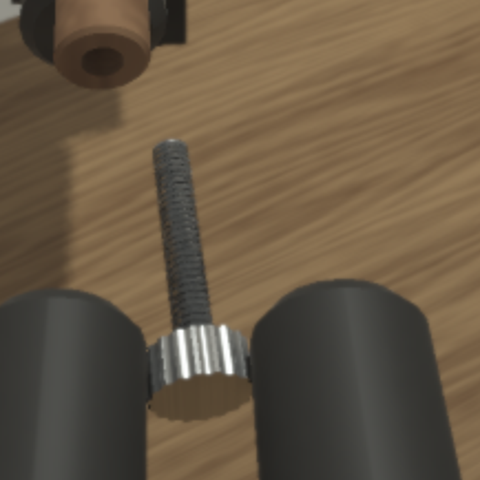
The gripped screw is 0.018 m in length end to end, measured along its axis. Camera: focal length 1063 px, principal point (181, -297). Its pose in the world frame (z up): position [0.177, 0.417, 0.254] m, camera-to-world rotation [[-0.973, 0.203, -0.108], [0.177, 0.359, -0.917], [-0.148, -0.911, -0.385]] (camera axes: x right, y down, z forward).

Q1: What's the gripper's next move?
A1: Swing the gripped screw's rear end 3° left, pivoting on its tip. Shift the gripped screw 5.0 mm left and 8.0 mm towards the camera. Then push it straight in.
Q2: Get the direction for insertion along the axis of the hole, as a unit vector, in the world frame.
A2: [-0.13, -0.97, 0.19]
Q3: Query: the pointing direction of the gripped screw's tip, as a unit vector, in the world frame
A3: [-0.08, -0.97, 0.23]
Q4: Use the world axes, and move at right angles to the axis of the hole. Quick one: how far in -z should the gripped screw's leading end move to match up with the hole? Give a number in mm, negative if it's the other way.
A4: -8.4
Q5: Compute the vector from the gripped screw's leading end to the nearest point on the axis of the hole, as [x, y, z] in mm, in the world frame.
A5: [4.1, 1.1, 8.4]
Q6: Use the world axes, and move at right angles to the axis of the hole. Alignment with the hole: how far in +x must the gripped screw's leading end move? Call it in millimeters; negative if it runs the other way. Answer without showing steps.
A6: 4.1
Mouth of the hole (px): (102, 62)
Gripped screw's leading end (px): (169, 148)
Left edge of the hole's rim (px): (80, 63)
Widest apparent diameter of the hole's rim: 44 px
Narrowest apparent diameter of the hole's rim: 29 px
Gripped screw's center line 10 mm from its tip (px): (186, 275)
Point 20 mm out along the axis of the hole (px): (104, 330)
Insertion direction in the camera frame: [-0.07, -0.55, 0.83]
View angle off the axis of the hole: 52°
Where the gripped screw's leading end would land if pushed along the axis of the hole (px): (168, 121)
